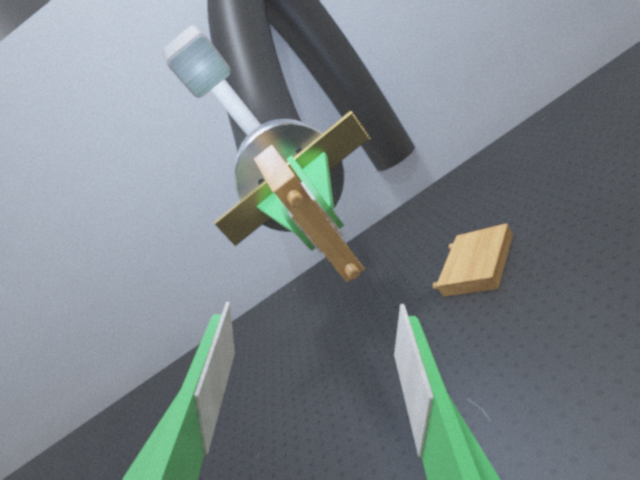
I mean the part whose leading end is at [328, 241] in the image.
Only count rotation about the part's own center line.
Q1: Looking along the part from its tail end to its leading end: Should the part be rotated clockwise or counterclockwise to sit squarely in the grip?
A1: clockwise

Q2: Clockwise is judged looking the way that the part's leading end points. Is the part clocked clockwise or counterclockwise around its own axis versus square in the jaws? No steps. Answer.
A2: counterclockwise
